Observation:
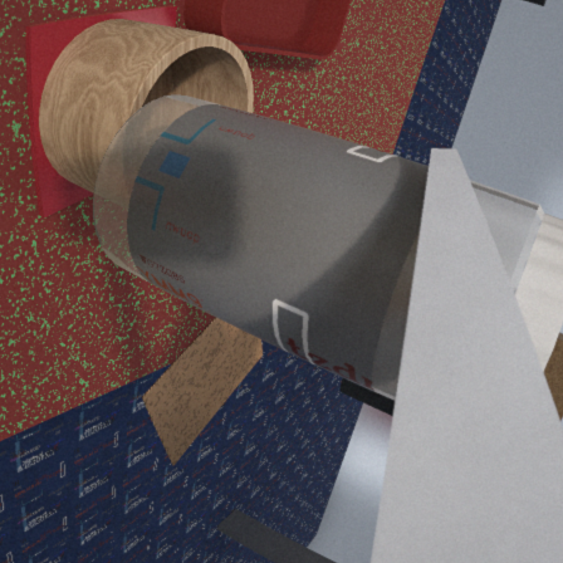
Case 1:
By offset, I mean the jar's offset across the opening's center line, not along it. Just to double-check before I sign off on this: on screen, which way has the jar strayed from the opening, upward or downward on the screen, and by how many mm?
Downward, 22.3 mm
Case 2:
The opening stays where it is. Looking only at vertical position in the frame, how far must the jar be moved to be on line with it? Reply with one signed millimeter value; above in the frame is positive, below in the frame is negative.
+22.3 mm
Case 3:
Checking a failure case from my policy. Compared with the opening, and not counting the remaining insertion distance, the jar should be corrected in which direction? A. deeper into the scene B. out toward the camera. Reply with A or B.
A
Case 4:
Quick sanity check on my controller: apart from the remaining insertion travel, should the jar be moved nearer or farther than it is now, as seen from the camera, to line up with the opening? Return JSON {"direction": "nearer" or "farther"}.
{"direction": "farther"}
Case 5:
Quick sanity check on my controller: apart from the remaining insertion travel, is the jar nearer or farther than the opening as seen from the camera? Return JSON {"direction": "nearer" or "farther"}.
{"direction": "nearer"}
